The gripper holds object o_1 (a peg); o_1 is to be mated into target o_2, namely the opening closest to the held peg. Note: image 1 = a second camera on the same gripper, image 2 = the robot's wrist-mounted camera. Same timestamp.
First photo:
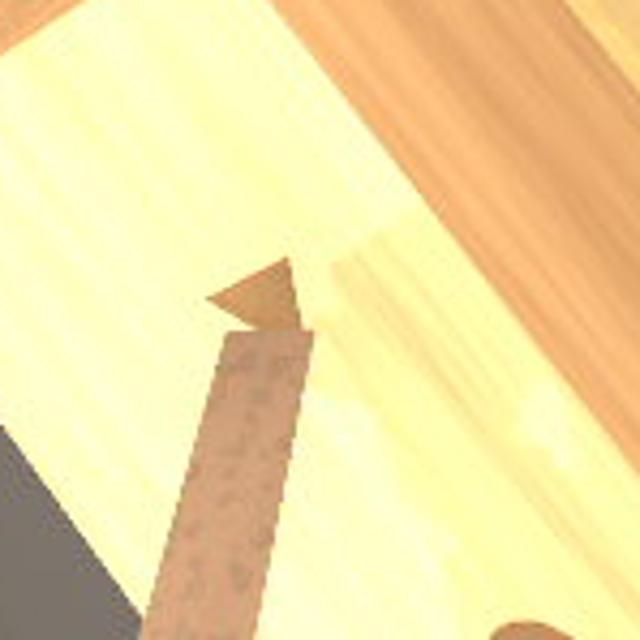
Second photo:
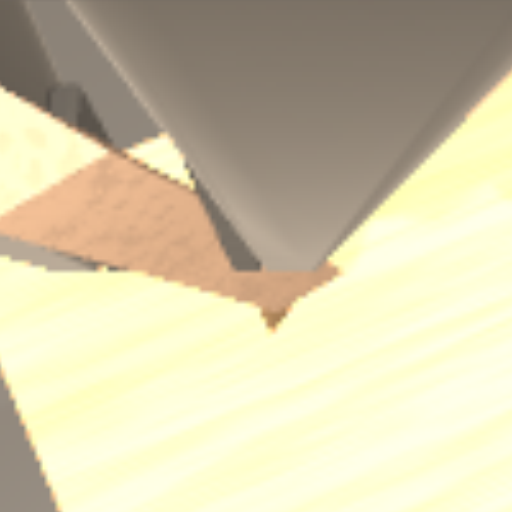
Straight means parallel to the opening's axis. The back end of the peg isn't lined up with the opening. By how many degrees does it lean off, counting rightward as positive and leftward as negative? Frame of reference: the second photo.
-4.9°
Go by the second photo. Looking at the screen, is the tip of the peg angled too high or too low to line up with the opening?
Too low
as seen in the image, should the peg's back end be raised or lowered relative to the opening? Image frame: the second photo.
it should be lowered.
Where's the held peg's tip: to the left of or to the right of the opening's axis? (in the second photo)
right
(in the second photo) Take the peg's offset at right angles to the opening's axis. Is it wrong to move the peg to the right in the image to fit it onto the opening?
Yes
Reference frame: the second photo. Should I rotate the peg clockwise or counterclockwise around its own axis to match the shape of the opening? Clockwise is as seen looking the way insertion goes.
counterclockwise
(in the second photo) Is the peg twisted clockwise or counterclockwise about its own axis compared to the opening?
clockwise
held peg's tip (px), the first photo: (278, 357)
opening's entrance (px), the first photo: (266, 305)
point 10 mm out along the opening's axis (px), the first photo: (238, 419)
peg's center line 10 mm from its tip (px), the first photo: (252, 468)
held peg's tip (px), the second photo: (300, 272)
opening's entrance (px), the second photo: (277, 280)
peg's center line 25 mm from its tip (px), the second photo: (236, 244)
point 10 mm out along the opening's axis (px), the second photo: (262, 275)
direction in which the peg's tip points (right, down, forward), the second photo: [0.07, 0.10, 0.99]
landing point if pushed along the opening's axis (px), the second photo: (303, 273)
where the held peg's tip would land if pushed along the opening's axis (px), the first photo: (283, 334)
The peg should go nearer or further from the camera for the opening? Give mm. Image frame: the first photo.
Nearer, 2 mm.
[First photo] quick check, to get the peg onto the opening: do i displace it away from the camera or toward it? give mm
toward the camera, 2 mm
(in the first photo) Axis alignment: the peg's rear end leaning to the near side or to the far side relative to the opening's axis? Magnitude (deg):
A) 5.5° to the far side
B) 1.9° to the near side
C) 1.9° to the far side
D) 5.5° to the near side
D
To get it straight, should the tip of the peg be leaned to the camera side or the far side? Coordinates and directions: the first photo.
Lean it 5.5° to the camera side.
